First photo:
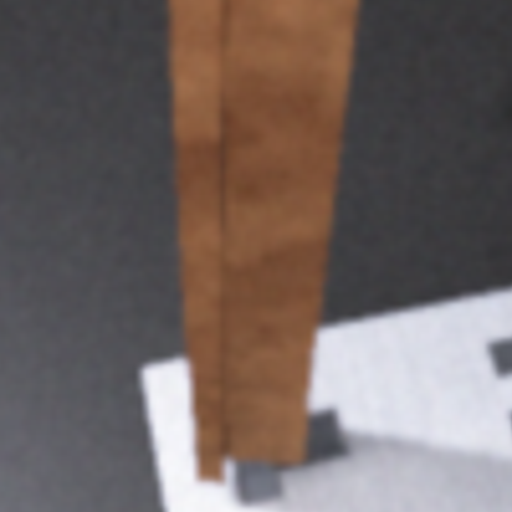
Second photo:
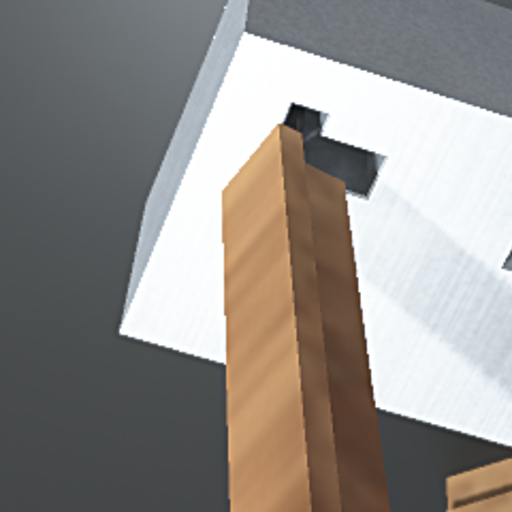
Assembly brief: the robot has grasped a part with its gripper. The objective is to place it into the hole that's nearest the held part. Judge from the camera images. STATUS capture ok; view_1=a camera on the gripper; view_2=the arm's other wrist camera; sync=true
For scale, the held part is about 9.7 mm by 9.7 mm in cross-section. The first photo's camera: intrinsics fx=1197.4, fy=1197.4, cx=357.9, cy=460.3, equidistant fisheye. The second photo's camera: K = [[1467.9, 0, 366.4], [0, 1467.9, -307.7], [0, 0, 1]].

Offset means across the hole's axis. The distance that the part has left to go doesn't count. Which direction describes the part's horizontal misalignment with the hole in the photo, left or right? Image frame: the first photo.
Left

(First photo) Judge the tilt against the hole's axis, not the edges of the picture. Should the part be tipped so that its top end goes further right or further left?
left

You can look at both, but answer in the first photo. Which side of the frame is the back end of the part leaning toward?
Right

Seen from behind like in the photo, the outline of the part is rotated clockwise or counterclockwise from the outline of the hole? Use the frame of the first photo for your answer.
clockwise

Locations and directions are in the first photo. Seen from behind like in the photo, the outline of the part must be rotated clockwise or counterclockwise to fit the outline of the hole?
counterclockwise

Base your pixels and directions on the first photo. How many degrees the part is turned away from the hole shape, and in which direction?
15.2° clockwise
